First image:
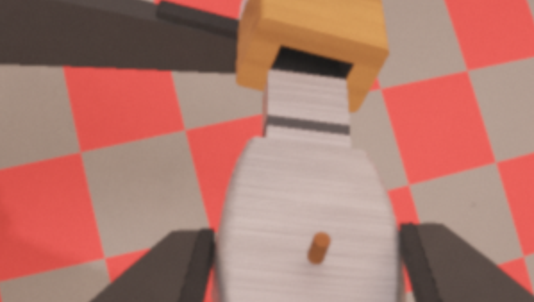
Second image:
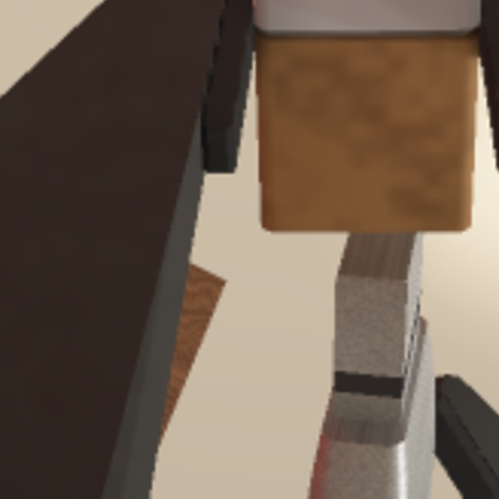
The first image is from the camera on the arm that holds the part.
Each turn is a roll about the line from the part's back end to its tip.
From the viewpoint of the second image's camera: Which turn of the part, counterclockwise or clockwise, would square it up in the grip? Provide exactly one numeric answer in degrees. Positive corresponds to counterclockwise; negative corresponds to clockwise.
-12
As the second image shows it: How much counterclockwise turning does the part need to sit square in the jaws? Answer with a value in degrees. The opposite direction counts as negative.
-12
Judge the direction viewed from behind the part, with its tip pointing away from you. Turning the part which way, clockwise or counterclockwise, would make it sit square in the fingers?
counterclockwise
